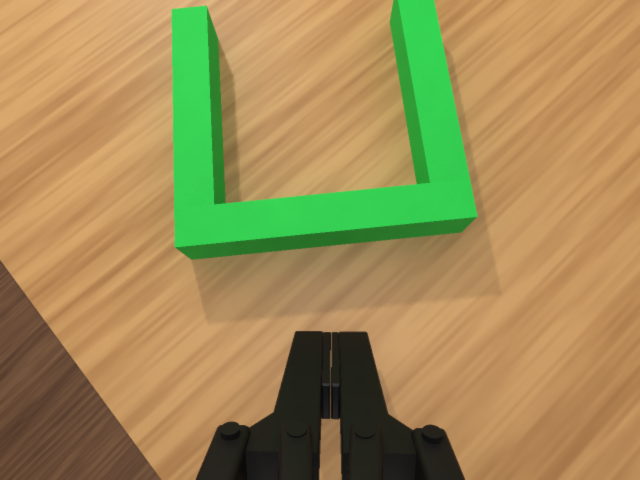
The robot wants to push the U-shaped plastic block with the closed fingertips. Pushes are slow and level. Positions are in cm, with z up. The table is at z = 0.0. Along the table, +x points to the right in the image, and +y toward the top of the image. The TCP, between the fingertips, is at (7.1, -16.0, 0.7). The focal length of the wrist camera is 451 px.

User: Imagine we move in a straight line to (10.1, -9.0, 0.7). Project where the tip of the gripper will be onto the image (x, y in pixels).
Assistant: (408, 157)

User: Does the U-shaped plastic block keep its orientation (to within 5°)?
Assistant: No
